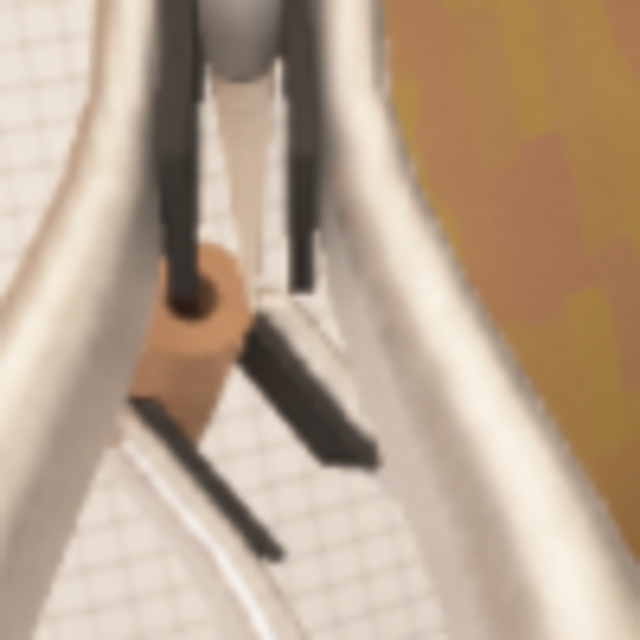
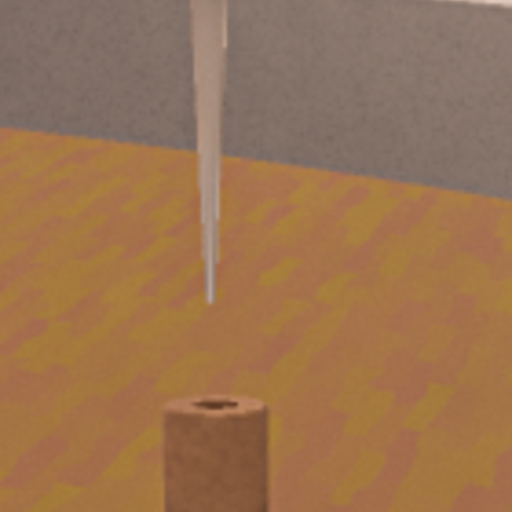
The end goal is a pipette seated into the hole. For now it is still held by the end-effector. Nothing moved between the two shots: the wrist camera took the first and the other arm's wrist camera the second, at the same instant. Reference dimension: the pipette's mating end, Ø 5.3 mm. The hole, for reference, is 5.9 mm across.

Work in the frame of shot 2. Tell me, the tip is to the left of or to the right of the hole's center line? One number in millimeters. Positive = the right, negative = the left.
-0.5
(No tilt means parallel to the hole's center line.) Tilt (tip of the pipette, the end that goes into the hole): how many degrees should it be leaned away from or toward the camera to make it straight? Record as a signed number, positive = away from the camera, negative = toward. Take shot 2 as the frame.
10.8°
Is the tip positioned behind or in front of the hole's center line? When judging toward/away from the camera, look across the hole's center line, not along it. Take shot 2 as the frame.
in front
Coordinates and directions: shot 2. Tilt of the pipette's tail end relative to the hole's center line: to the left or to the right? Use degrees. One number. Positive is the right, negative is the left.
0.0
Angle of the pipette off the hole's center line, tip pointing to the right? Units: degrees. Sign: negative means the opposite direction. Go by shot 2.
0.0
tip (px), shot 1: [252, 306]
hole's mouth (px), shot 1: [191, 296]
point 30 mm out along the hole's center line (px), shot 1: [220, 192]
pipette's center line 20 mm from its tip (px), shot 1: [248, 208]
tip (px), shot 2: [210, 302]
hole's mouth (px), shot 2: [215, 404]
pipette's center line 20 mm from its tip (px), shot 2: [209, 138]
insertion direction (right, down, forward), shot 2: [0.01, 0.99, 0.11]
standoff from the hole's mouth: 13.7 mm
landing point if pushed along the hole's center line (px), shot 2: [211, 415]
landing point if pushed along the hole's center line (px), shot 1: [237, 346]
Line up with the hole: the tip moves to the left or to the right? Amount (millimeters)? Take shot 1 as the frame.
6.1 mm left
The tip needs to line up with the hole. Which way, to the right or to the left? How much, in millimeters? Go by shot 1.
6.1 mm left
